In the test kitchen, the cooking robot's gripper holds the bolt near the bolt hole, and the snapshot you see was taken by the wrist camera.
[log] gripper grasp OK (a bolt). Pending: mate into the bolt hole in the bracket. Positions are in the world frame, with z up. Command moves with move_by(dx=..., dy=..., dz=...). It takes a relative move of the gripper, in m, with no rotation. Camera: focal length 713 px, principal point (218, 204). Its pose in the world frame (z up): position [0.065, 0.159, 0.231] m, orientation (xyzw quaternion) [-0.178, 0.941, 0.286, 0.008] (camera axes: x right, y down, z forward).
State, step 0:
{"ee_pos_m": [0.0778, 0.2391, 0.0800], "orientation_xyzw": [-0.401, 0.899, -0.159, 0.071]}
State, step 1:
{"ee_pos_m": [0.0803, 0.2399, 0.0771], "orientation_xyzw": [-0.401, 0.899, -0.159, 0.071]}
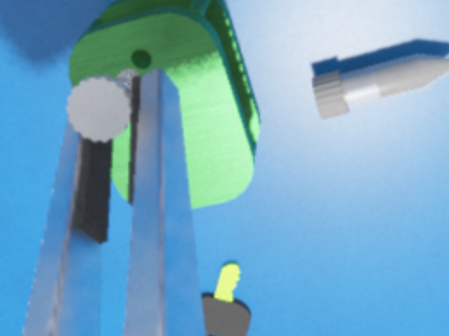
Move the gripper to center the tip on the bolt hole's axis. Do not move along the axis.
move_by(dx=0.0000, dy=0.0000, dz=0.0000)
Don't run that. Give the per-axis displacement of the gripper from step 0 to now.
[0.0025, 0.0008, -0.0029]
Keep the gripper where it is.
move_by(dx=0.0000, dy=0.0000, dz=0.0000)
